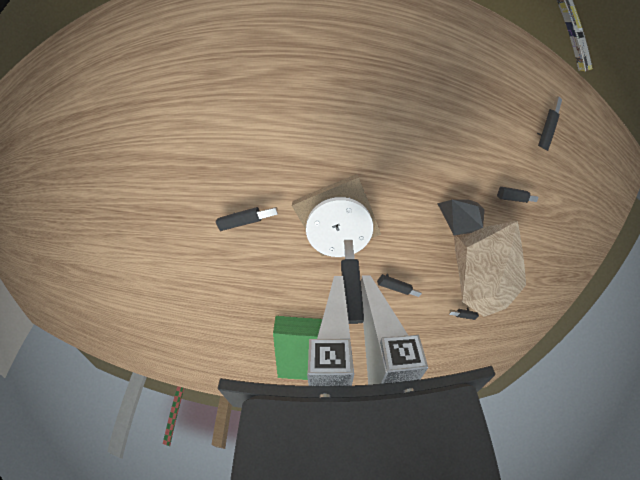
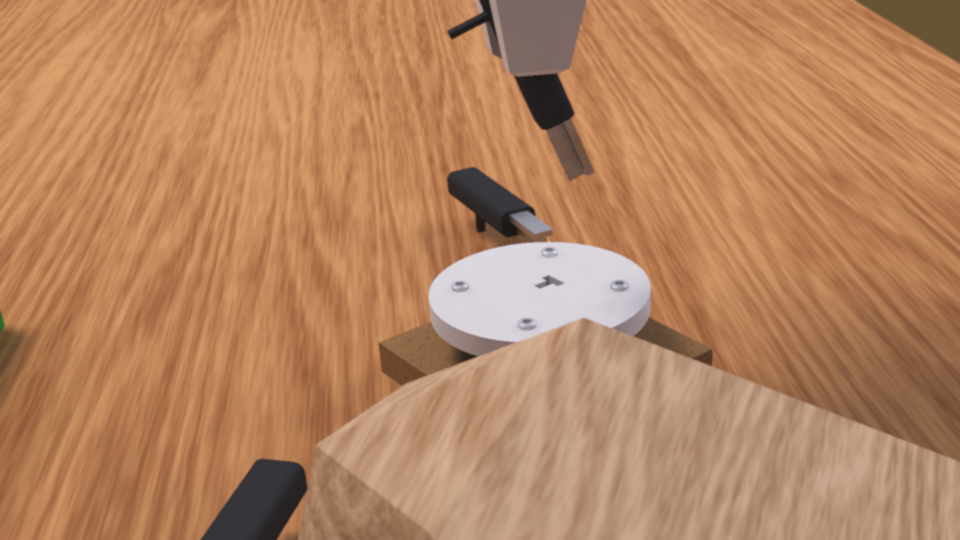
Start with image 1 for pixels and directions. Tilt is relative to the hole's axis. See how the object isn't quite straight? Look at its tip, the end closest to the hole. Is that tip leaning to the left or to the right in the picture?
Right
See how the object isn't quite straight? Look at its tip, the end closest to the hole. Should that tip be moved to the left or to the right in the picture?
Left
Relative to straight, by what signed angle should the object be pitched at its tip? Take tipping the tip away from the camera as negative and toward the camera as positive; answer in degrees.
-21°
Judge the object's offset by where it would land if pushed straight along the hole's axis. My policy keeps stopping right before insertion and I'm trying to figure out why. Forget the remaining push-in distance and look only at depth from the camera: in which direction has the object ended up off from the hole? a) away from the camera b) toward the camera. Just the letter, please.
b
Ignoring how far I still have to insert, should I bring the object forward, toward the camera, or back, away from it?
I should bring it back.
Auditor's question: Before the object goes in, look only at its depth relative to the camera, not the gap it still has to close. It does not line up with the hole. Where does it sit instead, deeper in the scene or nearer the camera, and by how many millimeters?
Nearer the camera, 7.0 mm
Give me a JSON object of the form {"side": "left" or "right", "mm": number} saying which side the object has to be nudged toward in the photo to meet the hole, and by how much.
{"side": "left", "mm": 6.7}
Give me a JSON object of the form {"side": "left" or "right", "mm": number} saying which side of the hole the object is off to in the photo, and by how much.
{"side": "right", "mm": 6.7}
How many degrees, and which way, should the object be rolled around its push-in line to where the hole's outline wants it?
25° counterclockwise.
